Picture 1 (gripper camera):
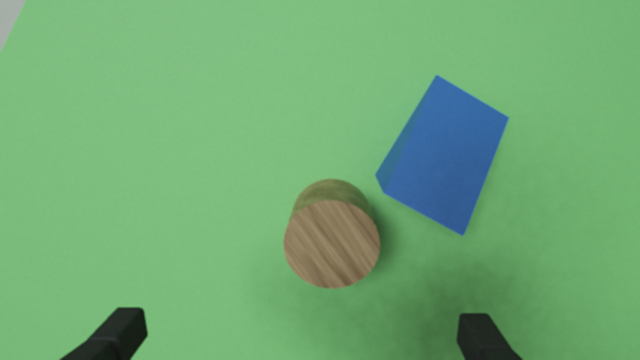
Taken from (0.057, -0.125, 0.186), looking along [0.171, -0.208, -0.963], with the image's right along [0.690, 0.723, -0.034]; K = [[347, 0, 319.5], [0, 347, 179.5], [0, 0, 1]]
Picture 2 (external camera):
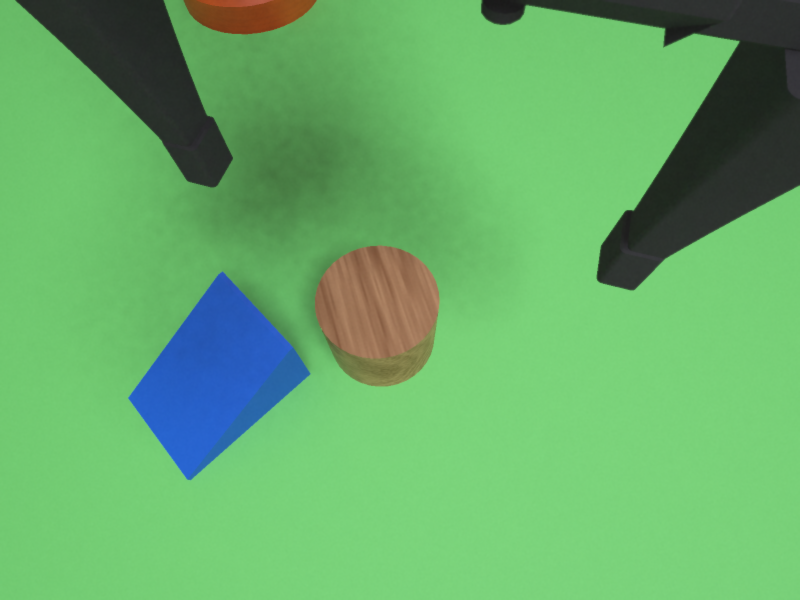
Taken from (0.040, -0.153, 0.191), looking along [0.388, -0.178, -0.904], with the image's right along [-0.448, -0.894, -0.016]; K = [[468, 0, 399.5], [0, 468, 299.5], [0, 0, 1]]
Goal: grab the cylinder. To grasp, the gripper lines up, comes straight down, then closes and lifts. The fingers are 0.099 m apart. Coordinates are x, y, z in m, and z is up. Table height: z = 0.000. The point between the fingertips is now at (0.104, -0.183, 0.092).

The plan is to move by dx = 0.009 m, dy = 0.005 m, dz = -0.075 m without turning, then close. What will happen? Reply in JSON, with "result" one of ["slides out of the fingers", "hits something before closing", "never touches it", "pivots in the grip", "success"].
{"result": "success"}

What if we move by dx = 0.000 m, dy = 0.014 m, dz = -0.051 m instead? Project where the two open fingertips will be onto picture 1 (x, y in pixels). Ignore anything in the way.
(223, 230) and (442, 232)

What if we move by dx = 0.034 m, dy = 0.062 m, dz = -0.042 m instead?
(353, 222) and (595, 224)
